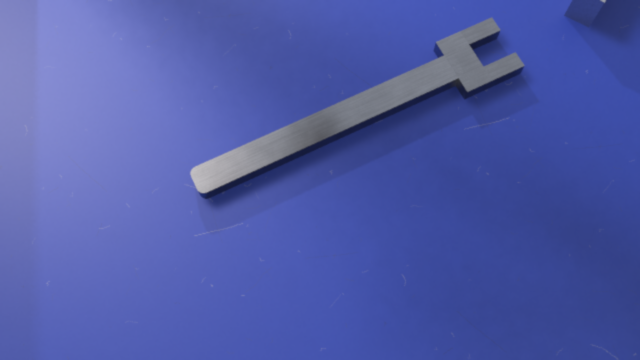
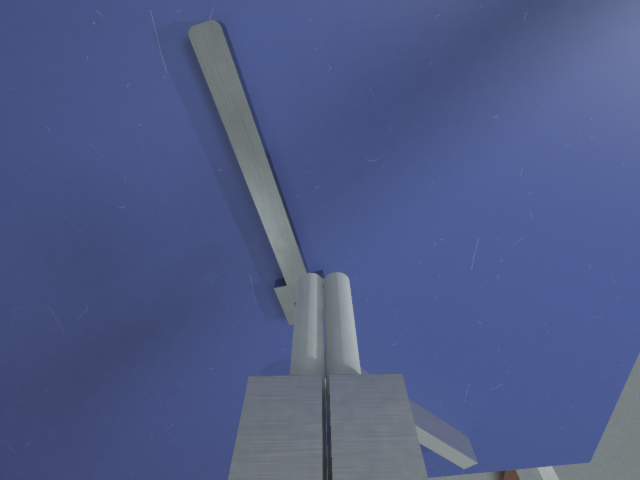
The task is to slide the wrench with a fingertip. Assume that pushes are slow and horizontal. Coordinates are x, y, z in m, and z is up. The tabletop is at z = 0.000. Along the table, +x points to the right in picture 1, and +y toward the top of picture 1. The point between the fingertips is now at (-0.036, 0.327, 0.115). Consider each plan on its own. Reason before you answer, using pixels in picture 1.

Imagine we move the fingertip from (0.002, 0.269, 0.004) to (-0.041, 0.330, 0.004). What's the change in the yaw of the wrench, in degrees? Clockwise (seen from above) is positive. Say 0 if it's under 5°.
Center of mass: (370, 106)
Path: (384, 145) to (319, 65)
Looking along the push, its line passes 0.009 m left of the center of mass.
Pushing on the left turns it clockwise.
Answer: 25

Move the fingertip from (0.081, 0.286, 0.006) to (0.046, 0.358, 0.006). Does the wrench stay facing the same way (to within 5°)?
Center of mass: (370, 106)
Path: (500, 120) to (441, 29)
Looking along the push, its line passes 0.073 m right of the center of mass.
Pushing on the right turns it counterclockwise.
Answer: No

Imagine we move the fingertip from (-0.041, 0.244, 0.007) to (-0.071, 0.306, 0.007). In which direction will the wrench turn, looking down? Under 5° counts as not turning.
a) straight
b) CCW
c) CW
Center of mass: (370, 106)
Path: (319, 179) to (275, 94)
Looking along the push, its line passes 0.055 m left of the center of mass.
Pushing on the left turns it clockwise.
Answer: c

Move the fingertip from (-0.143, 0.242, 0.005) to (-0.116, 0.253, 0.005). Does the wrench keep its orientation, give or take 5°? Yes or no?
Center of mass: (370, 106)
Path: (162, 184) to (204, 168)
The line of the push goes through the center of mass.
That leaves almost no lever to turn it.
Answer: Yes
